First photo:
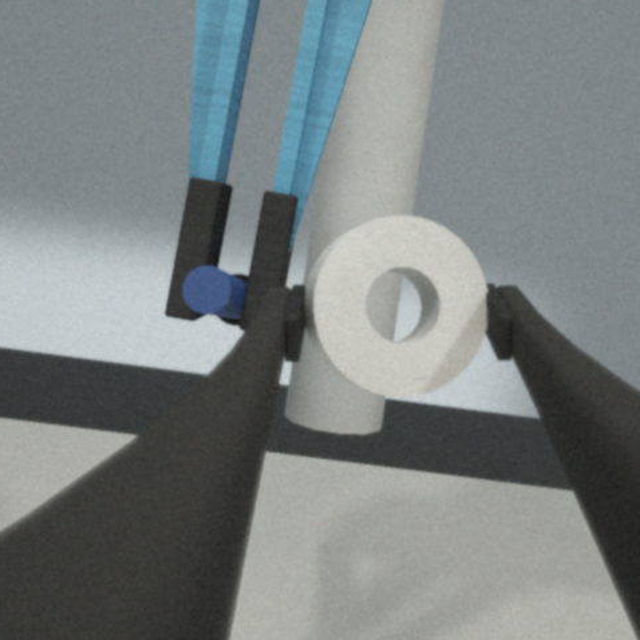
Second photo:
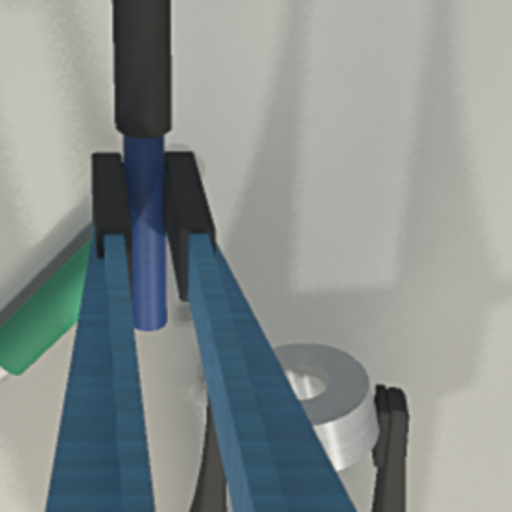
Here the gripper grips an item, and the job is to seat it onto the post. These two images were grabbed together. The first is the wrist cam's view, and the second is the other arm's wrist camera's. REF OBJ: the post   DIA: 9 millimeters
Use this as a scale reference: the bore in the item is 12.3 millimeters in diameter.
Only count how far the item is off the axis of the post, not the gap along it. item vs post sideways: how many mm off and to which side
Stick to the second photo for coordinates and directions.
33.2 mm, right
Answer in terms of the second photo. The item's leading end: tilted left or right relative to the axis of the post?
Left
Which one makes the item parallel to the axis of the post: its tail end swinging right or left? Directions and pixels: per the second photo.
Left
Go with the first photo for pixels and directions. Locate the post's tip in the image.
x=206, y=289
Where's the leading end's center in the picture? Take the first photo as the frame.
x=386, y=307
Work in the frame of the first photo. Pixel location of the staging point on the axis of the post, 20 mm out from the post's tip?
x=187, y=283
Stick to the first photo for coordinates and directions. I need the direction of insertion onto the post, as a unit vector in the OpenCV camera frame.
[-0.02, 0.14, 0.99]
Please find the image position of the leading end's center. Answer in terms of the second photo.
x=299, y=381
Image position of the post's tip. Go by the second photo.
x=146, y=319
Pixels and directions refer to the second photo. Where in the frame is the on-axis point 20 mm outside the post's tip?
x=148, y=400
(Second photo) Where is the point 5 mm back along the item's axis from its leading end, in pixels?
x=304, y=401
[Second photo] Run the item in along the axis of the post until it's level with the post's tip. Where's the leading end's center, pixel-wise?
x=300, y=324
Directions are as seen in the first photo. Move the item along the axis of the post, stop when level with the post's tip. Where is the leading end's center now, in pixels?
x=384, y=309
